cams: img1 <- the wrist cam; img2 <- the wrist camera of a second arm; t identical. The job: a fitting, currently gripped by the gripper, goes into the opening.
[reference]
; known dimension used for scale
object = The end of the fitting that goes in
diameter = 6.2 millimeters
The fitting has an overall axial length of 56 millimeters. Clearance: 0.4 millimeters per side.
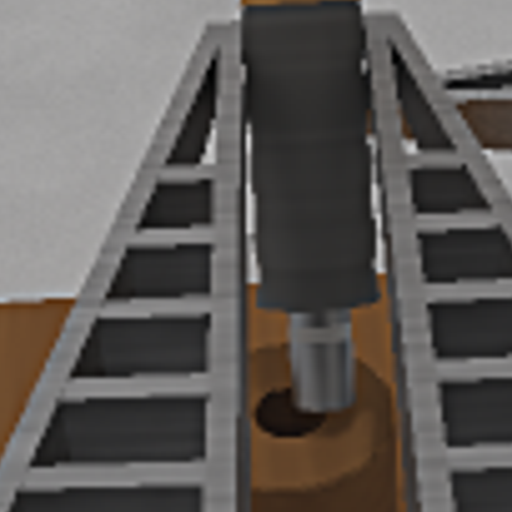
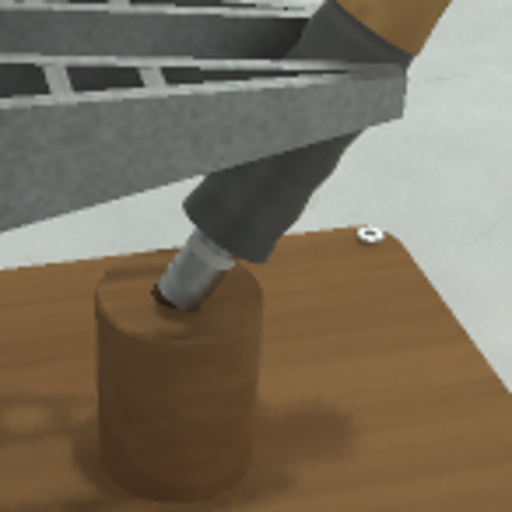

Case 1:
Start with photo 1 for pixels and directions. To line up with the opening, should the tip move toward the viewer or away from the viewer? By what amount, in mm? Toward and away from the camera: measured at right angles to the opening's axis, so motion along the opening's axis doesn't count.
1.0 mm away
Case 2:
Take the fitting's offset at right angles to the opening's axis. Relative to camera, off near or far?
Near
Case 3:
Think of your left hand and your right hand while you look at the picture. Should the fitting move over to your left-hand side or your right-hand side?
It should move over to the left-hand side.
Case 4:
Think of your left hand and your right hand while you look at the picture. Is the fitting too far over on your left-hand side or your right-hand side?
It's too far over on the right-hand side.
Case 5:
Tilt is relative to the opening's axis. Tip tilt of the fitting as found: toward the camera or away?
As found, the tip is tilted 32° toward the camera.
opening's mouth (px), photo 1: [289, 412]
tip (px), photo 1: [324, 404]
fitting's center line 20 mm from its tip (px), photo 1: [313, 204]
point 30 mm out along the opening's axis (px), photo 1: [273, 175]
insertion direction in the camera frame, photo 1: [0.09, 0.82, 0.56]
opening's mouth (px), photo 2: [179, 291]
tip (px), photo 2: [178, 296]
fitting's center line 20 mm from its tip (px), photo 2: [272, 165]
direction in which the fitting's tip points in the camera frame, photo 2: [-0.54, 0.73, 0.42]
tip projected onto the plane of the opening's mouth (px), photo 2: [178, 308]
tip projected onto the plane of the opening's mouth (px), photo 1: [324, 416]
